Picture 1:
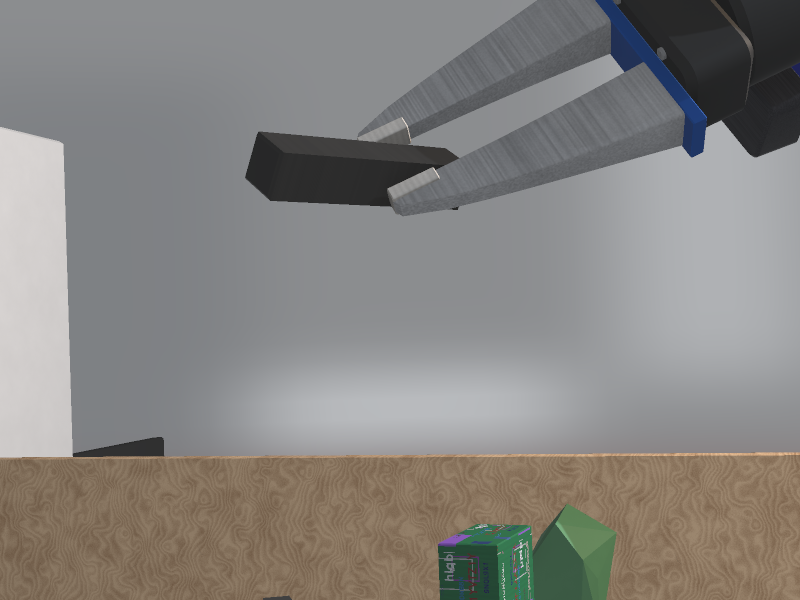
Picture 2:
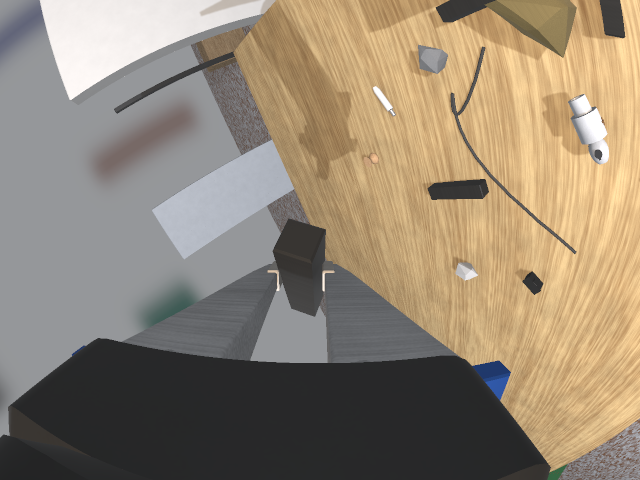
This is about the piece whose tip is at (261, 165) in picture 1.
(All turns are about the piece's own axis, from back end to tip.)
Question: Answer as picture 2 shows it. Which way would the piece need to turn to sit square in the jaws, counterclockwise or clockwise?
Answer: Counterclockwise
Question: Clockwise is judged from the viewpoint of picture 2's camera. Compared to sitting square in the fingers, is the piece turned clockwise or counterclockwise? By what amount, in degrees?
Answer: Clockwise, 19°
